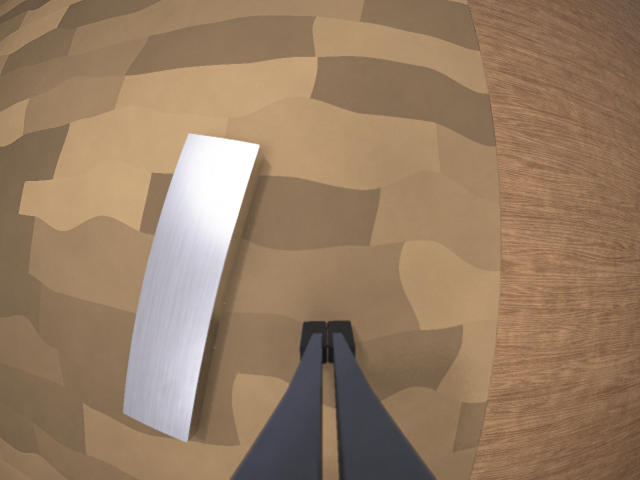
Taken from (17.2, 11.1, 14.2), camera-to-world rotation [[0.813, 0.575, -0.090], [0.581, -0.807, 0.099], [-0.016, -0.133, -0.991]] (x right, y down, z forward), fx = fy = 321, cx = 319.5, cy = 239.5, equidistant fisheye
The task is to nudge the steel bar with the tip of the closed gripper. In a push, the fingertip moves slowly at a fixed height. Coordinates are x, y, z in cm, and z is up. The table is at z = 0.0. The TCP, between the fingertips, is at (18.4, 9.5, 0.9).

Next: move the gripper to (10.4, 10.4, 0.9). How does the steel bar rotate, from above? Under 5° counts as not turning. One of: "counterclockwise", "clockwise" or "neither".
counterclockwise

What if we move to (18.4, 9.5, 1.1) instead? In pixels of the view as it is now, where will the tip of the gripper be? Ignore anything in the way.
(327, 329)

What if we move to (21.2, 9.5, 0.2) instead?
(378, 361)

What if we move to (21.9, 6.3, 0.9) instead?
(348, 429)

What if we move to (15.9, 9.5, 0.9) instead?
(278, 294)

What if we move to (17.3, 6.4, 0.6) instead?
(264, 368)
